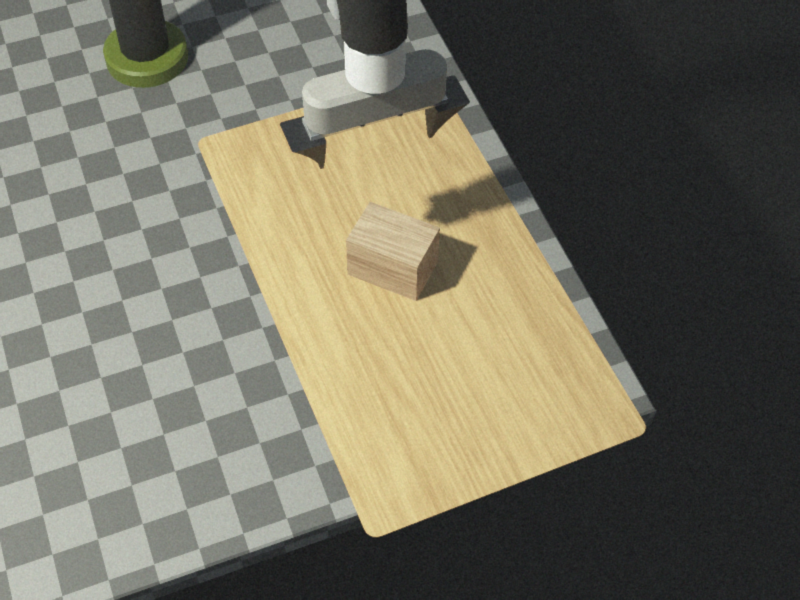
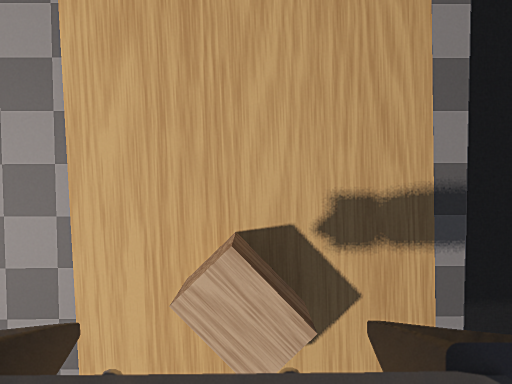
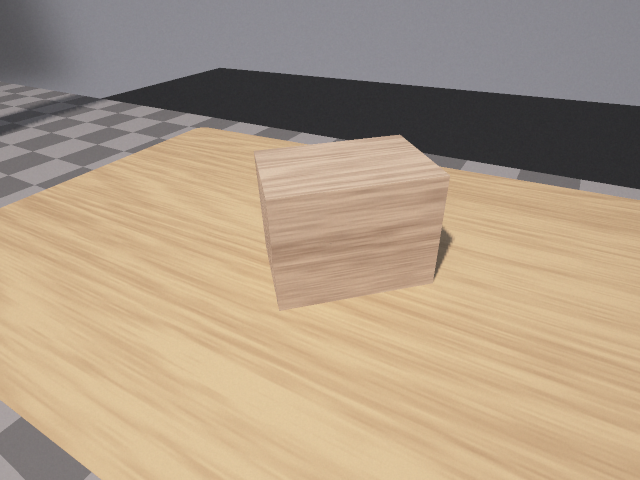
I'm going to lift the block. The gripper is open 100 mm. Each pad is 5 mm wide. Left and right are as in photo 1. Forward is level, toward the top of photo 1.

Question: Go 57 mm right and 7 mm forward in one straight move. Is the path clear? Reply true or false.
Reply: true
